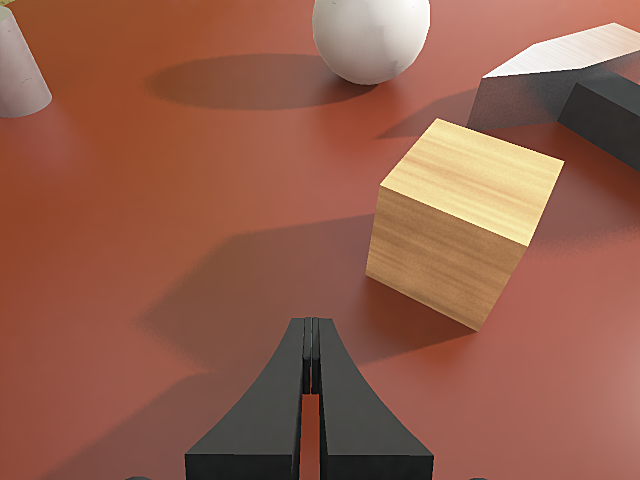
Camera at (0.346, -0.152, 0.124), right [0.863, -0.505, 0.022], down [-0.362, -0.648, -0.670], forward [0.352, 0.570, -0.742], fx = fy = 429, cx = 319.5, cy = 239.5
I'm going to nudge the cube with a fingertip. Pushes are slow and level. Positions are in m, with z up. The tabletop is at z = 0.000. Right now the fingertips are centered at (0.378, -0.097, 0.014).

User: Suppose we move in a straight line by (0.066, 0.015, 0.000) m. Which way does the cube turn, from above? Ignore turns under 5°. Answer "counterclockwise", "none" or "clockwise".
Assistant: clockwise
